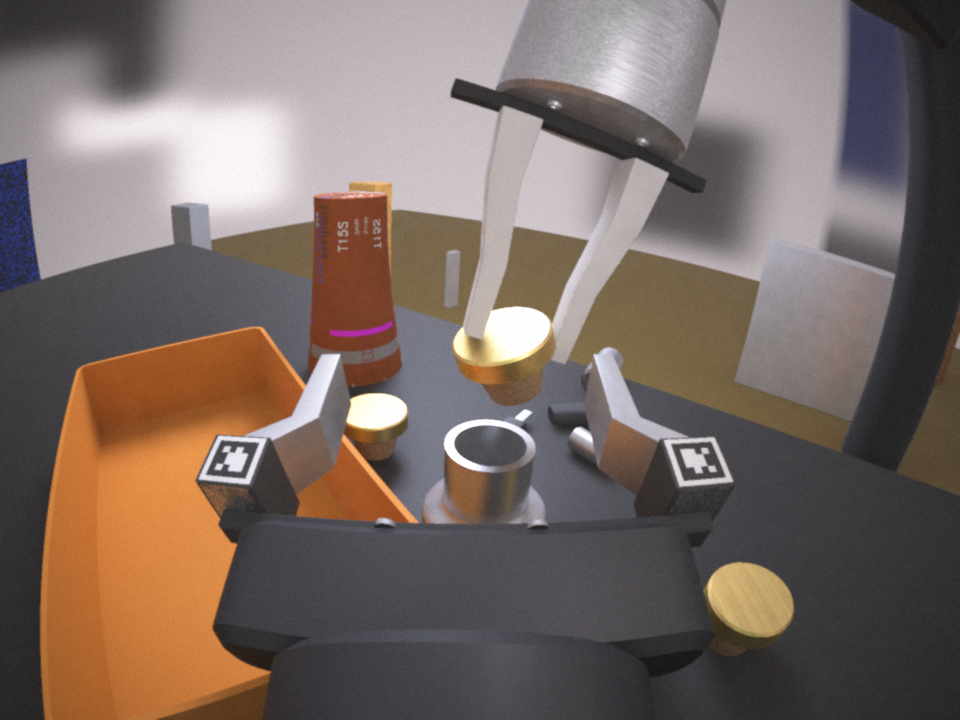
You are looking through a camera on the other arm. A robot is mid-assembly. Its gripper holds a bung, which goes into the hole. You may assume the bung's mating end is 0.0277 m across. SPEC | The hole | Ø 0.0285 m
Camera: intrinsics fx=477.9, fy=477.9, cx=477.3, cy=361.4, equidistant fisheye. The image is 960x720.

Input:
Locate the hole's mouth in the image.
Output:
(490, 444)
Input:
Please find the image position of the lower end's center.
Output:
(515, 387)
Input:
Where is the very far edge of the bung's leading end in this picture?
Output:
(515, 371)
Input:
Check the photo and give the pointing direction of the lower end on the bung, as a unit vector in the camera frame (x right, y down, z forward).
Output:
[0.25, 0.80, 0.55]
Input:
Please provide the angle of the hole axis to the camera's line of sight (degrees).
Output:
55
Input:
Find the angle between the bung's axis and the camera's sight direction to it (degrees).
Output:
52
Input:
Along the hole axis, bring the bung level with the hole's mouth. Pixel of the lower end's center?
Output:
(512, 419)
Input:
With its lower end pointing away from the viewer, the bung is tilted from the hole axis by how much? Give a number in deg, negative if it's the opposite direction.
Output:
12
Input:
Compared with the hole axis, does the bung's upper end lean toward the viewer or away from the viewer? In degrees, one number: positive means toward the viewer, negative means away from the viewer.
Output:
12
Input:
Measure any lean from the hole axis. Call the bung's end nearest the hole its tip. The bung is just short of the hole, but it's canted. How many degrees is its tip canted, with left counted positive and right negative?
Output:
-17°
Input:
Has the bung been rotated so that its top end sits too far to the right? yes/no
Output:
no
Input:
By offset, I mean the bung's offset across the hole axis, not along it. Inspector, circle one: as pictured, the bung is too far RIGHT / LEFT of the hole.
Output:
Right
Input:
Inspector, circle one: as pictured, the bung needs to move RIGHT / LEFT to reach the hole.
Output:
Left
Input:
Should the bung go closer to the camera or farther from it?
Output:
Closer
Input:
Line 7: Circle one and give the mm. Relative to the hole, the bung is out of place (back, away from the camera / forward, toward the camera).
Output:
Back, away from the camera, 20 mm
